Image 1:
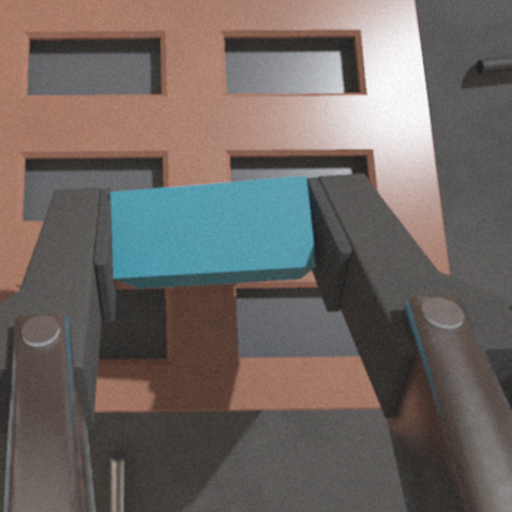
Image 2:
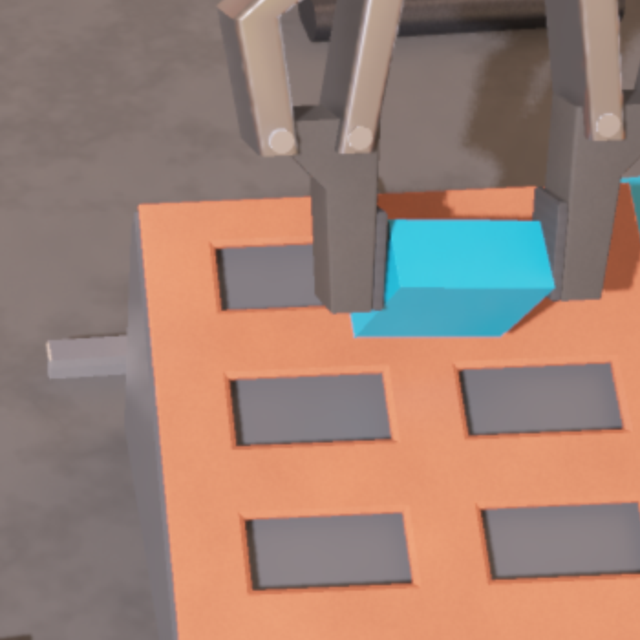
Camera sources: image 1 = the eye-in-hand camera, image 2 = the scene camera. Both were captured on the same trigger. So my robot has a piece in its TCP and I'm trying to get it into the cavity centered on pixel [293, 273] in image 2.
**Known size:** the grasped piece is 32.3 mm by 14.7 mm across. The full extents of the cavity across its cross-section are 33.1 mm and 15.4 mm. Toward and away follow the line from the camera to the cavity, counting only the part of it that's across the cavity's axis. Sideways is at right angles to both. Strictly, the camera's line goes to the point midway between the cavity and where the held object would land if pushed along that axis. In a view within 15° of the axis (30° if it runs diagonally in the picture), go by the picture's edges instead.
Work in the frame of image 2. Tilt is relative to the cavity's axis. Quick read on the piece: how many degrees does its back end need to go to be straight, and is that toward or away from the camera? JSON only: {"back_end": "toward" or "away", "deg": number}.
{"back_end": "toward", "deg": 5}
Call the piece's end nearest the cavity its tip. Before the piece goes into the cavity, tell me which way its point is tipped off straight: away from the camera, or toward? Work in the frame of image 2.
Toward
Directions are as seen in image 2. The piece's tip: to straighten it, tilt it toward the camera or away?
Away, by 5°.
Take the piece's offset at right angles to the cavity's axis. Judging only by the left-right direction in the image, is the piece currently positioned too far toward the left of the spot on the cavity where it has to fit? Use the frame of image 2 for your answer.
No
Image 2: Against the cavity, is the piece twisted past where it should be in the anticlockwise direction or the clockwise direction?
anticlockwise
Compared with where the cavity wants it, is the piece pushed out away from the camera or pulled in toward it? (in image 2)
Pulled in
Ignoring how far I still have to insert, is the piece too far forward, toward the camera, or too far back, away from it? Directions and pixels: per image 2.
It's too far forward.
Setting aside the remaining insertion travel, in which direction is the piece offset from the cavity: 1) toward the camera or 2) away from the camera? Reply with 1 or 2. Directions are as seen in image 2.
1
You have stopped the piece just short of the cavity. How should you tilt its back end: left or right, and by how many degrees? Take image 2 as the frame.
Left, 9°
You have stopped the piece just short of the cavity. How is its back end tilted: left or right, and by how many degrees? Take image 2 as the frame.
Right, 9°
